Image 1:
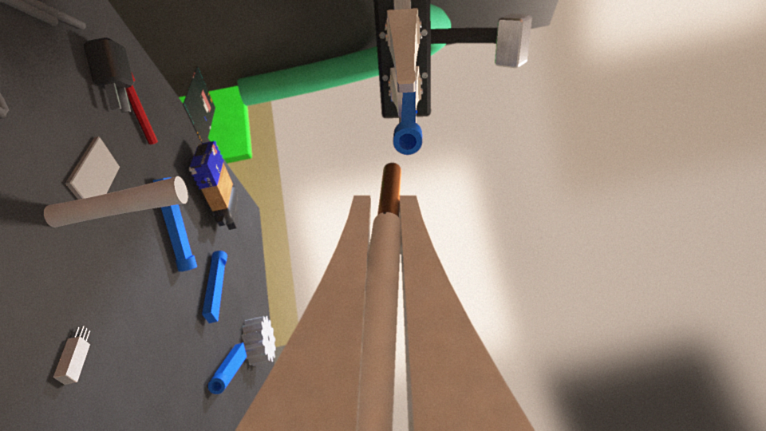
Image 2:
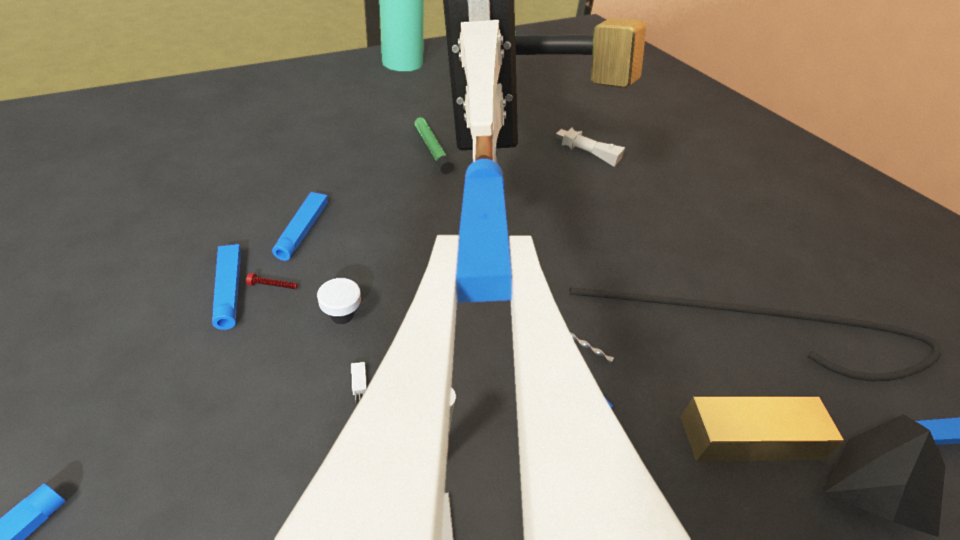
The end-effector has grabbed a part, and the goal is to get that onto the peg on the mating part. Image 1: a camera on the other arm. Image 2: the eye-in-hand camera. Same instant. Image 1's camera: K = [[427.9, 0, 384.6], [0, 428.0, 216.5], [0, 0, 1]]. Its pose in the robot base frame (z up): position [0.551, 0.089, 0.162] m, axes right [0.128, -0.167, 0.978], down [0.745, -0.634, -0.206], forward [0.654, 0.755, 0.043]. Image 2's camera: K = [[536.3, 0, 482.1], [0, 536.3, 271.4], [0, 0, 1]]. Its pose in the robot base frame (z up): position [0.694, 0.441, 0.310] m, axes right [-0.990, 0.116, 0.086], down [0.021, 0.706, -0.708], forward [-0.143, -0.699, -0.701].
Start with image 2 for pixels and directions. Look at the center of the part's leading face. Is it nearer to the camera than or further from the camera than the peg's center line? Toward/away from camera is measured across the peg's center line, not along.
nearer
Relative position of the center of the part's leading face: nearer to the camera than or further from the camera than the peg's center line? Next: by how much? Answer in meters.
nearer, 0.006 m
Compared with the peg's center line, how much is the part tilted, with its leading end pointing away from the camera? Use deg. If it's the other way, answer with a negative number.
0
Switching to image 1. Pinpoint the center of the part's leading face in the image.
(407, 141)
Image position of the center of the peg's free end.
(392, 170)
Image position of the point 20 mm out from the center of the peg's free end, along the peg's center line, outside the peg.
(394, 151)
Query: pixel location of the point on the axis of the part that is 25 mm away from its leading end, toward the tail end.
(408, 122)
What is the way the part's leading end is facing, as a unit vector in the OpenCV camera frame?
[-0.06, 0.56, -0.83]
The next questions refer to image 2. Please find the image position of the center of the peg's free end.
(483, 163)
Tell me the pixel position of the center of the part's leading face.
(484, 176)
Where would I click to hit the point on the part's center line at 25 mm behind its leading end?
(484, 204)
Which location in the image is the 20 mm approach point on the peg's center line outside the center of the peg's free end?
(483, 181)
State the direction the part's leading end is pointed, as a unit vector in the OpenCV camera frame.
[0.00, -0.54, 0.84]
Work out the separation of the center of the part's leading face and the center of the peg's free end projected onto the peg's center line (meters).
0.030 m
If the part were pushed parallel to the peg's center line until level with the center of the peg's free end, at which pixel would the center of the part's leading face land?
(484, 150)
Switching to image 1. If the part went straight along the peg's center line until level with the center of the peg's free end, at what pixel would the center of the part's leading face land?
(406, 169)
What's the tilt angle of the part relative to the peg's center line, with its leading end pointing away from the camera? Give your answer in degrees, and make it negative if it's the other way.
0
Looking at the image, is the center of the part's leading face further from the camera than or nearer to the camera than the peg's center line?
nearer
